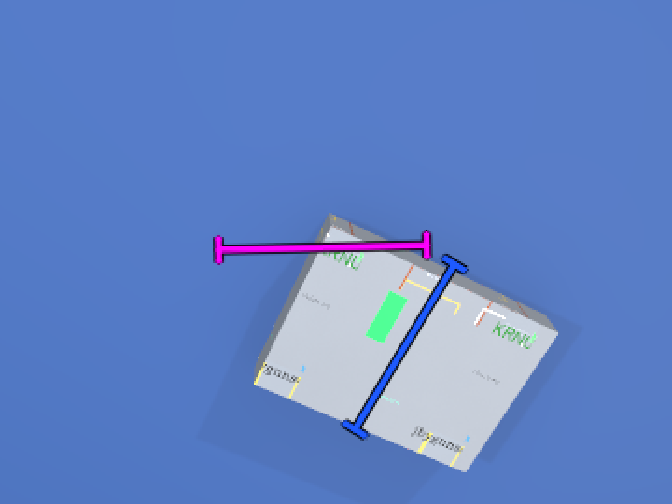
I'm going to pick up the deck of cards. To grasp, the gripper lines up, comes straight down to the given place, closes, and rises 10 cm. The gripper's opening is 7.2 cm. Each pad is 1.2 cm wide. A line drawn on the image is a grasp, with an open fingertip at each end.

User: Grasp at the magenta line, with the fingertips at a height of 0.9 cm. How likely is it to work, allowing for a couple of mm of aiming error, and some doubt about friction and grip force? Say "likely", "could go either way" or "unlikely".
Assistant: unlikely
